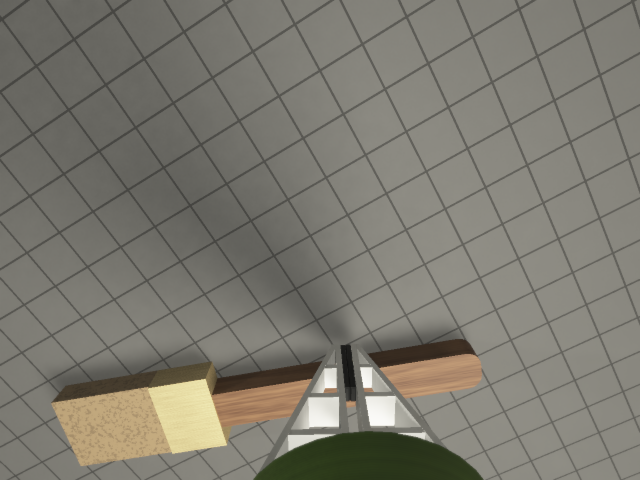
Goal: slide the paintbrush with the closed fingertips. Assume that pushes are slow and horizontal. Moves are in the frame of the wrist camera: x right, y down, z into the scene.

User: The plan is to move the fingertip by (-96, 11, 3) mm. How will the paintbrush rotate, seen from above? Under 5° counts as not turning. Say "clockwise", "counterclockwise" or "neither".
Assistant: neither

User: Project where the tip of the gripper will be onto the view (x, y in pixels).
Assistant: (128, 373)

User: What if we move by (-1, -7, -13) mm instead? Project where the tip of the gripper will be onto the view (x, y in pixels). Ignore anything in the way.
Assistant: (344, 342)

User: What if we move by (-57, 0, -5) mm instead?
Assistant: (213, 353)

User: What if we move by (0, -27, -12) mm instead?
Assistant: (347, 292)

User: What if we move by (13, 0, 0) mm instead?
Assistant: (376, 350)

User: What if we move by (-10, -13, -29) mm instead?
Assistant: (322, 334)
